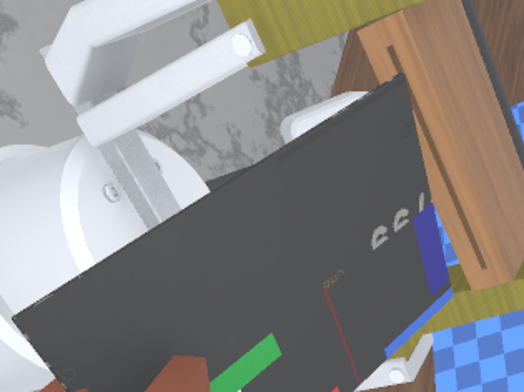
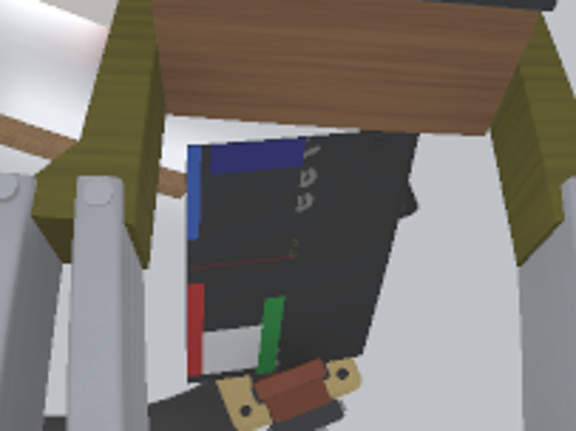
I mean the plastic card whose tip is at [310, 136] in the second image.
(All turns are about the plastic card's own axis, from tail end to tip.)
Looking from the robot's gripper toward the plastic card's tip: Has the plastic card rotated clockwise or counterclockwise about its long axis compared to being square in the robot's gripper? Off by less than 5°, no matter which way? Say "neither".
counterclockwise

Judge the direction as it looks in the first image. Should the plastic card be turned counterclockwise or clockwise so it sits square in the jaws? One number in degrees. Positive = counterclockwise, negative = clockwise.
-14

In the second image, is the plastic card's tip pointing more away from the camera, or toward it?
toward

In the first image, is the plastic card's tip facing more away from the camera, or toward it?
away

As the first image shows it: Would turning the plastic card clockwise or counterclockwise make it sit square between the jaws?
clockwise
